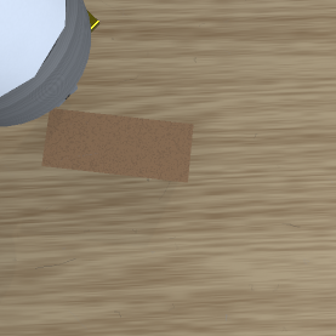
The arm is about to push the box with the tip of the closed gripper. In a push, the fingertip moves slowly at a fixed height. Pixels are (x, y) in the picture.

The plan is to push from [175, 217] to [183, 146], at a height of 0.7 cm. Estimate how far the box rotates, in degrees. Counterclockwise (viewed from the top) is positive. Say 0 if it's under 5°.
27
